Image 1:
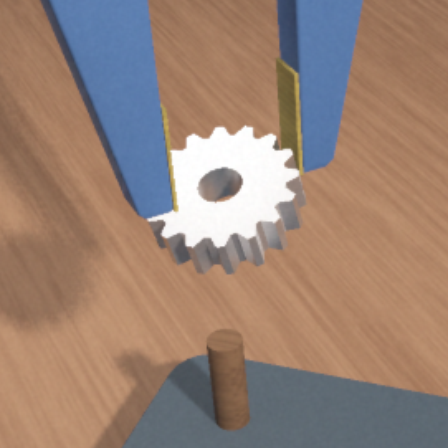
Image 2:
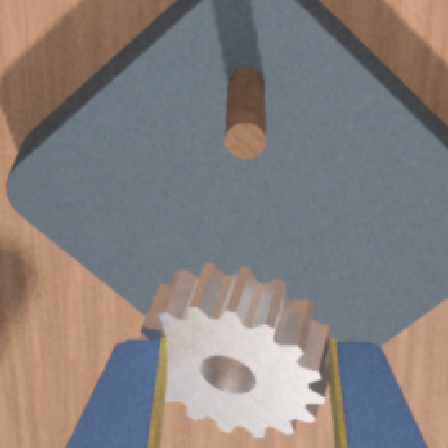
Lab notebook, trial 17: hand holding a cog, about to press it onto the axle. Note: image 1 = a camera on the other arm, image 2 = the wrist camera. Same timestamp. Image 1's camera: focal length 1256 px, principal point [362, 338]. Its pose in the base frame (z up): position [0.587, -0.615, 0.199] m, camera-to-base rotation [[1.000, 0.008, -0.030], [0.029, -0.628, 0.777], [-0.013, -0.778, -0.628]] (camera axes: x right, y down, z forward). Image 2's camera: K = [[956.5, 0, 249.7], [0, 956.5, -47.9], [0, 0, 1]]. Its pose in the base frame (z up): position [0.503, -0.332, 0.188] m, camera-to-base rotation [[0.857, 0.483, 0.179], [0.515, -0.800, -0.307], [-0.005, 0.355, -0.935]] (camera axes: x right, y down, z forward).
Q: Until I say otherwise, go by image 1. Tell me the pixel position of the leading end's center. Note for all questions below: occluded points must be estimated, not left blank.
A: [229, 213]

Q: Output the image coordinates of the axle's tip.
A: [224, 340]

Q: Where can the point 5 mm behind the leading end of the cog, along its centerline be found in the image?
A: [223, 195]

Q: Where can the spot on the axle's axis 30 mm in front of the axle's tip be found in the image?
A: [211, 218]

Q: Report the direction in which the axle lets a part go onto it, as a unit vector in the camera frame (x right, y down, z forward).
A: [0.01, 0.78, 0.63]

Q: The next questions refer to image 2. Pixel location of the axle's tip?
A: [245, 140]

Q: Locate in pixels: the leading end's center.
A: [241, 330]

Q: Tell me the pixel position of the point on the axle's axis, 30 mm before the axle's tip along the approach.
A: [243, 245]

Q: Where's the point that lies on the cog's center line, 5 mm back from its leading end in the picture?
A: [233, 358]

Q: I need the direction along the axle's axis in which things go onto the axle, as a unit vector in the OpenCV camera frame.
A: [0.01, -0.36, 0.93]

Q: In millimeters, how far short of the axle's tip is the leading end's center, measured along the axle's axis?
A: 37.0 mm

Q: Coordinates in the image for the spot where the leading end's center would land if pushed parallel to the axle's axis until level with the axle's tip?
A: [244, 187]

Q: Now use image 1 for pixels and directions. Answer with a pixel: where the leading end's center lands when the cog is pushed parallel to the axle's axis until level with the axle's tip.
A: [244, 367]

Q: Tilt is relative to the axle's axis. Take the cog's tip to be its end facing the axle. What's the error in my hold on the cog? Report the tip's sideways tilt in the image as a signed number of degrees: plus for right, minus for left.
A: 10°

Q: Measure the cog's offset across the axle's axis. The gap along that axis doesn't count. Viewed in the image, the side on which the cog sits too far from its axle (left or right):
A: Right

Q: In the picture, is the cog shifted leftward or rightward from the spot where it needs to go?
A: It's shifted rightward.

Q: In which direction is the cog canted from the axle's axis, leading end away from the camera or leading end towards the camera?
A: away

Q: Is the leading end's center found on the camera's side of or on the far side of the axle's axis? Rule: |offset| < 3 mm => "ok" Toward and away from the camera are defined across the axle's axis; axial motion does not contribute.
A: camera's side

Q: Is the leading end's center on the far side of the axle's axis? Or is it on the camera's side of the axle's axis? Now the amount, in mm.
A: 9.4 mm to the camera's side
